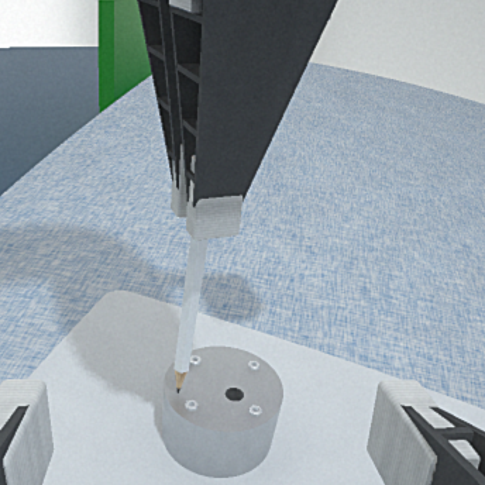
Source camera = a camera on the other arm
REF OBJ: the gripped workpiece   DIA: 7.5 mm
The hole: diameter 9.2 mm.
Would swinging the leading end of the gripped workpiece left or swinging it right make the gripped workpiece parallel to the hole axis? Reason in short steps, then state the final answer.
Leading end at (178, 392)
50 mm back along its center line: (188, 313)
If it were straight, that would be at (183, 308)
The difference has a component of 6.6 px right
At about 2.43 px/mm, that's 6.6 / 2.43 = 2.7 mm
Its back end leans asin(2.7 / 50) = 3° that way, so its leading end points left
=> Right

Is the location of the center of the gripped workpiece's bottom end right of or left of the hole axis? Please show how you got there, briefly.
Leading end at (178, 392), hole at (234, 394)
Gap along the axis ≈ 0.2 mm
Pushed straight in, it lands at (178, 393)
Its miss has a component of 56.4 px left
Scale that way ≈ 2.1 px/mm
Offset = 56.4 / 2.1 = 26.9 mm
=> Left

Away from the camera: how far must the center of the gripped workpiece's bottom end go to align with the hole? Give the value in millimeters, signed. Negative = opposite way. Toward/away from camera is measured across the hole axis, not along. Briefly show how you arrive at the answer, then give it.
Leading end at (178, 392), hole at (234, 394)
Gap along the axis ≈ 0.2 mm
Pushed straight in, it lands at (178, 393)
Its miss has a component of 5.1 px towards the camera
Scale that way ≈ 1.5 px/mm
Offset = 5.1 / 1.5 = 3.4 mm
=> 3.4

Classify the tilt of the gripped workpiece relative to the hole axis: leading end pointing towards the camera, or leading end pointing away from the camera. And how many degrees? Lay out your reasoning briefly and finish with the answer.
Leading end at (178, 392)
50 mm back along its center line: (188, 313)
If it were straight, that would be at (183, 308)
The difference has a component of 4.2 px towards the camera
At about 1.47 px/mm, that's 4.2 / 1.47 = 2.9 mm
Its back end leans asin(2.9 / 50) = 3° that way, so its leading end points away from the camera
=> Away, 3°
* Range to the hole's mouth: 26.9 cm
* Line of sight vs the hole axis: 45°
